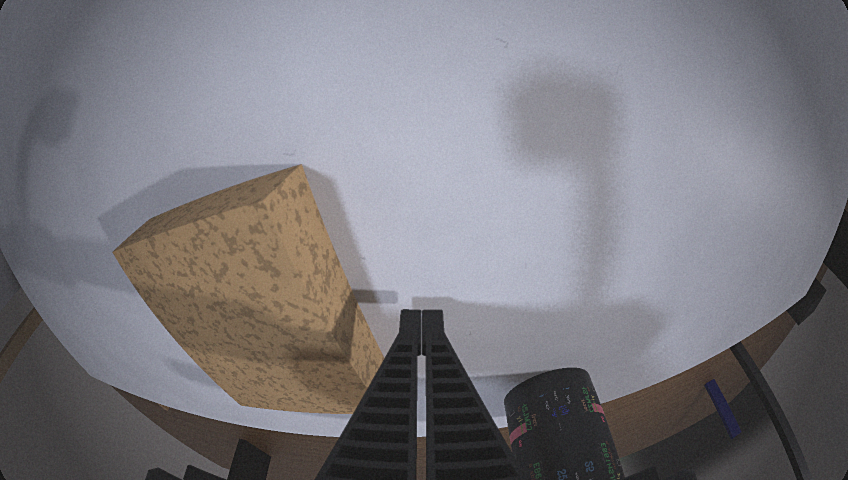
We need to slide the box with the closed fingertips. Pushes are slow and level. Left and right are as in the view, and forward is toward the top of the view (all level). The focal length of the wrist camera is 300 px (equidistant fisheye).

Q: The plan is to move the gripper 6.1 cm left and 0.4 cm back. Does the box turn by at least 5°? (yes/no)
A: no

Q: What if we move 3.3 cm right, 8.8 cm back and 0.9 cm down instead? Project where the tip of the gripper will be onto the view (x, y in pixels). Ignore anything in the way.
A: (473, 394)

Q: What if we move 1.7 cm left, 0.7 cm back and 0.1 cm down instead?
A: (382, 324)
